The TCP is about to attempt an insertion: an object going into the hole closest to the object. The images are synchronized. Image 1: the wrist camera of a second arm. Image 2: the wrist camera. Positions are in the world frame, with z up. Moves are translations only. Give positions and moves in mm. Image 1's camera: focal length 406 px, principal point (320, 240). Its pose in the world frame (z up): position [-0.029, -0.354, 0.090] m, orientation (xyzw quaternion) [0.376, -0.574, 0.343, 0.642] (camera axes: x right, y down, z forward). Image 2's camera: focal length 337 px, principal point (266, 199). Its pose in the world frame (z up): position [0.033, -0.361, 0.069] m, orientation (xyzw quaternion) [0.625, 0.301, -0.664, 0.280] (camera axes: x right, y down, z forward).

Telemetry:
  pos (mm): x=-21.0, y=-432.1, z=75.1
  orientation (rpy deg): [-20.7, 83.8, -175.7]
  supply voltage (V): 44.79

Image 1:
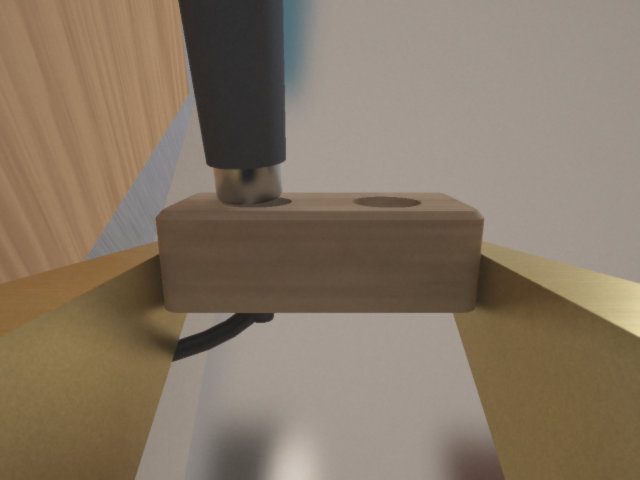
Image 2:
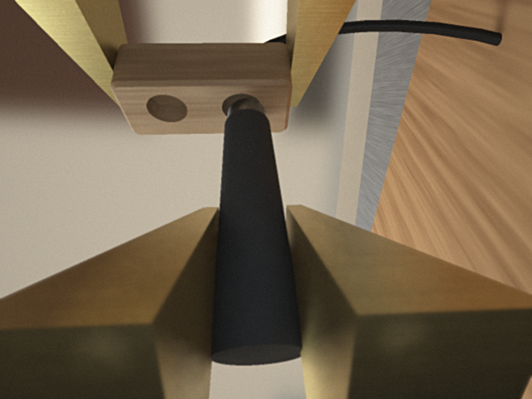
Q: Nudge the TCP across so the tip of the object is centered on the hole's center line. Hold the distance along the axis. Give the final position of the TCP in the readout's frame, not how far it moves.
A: x=-20.5, y=-430.9, z=76.6
